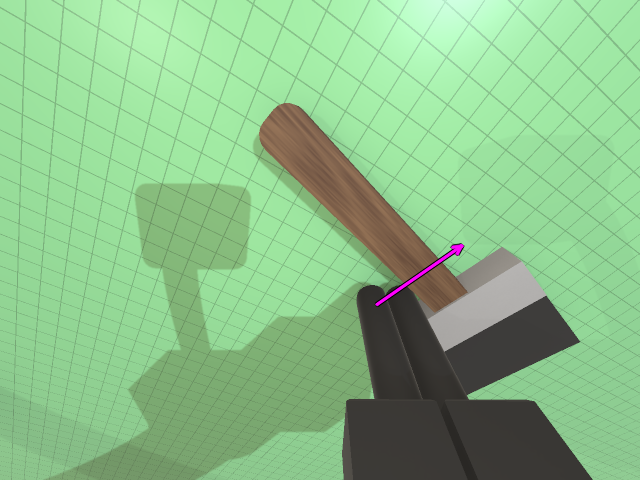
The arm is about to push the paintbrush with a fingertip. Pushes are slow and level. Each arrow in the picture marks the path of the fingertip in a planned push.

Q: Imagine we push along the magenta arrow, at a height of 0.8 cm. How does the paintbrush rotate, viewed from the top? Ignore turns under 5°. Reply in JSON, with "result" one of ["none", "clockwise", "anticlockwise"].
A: {"result": "clockwise"}
